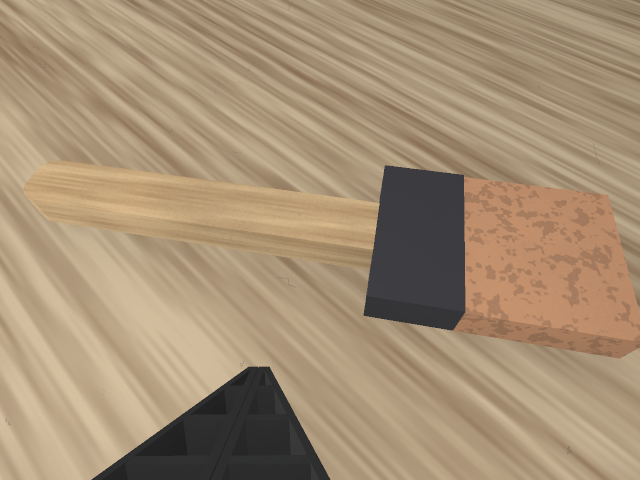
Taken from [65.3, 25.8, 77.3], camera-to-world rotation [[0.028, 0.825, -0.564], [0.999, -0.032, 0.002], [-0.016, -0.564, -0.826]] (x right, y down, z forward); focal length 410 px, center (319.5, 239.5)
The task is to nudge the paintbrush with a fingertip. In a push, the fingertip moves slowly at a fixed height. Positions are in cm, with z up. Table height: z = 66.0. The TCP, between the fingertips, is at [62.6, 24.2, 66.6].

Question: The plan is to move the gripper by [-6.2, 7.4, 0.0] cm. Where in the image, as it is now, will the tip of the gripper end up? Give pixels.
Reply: [488, 194]

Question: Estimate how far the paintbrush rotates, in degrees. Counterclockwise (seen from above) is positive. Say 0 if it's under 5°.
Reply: 27

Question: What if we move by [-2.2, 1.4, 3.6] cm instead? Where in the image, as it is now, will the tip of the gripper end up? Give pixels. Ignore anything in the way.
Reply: [310, 238]

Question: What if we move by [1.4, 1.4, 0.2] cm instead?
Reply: [317, 447]
